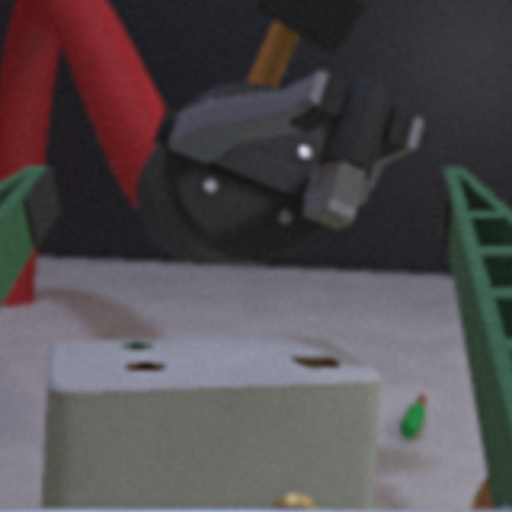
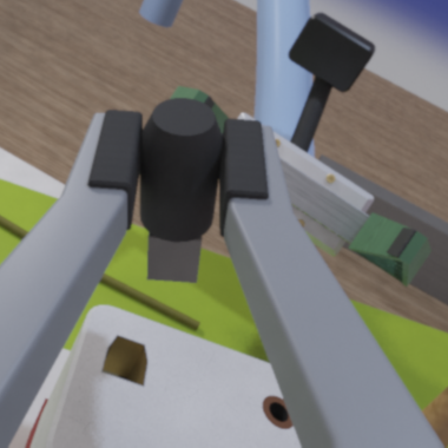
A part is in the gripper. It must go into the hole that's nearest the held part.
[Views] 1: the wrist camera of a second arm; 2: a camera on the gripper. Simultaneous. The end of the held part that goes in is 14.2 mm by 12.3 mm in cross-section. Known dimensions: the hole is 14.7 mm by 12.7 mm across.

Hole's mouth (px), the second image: [127, 358]
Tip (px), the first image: [329, 219]
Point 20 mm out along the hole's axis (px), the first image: [321, 296]
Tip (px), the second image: [173, 259]
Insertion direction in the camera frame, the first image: [-0.05, 1.00, 0.01]

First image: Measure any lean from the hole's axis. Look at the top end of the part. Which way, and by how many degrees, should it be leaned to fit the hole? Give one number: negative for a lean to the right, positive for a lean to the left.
+12.9°
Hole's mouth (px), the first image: [317, 362]
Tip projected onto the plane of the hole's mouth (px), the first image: [322, 360]
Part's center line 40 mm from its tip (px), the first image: [364, 103]

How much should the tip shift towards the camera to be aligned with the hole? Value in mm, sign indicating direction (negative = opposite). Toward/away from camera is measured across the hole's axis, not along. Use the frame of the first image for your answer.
3.7

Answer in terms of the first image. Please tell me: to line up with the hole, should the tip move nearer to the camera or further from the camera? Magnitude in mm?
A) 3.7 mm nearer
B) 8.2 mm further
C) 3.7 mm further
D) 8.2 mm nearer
A

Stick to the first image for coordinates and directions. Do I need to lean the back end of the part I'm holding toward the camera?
Yes.
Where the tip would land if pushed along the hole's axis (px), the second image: [117, 364]
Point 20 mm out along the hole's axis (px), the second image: [151, 313]
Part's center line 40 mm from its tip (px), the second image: [182, 138]
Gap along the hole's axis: 43.2 mm
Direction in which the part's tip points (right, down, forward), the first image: [-0.27, 0.92, -0.30]

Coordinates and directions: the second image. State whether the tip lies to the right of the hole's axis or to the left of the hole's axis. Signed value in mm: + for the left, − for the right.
1.7

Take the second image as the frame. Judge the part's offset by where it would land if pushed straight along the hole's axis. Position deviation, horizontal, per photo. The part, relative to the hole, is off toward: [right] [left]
Left

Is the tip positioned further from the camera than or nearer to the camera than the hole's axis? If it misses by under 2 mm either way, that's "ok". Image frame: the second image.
Nearer

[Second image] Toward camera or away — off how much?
3.6 mm toward the camera.
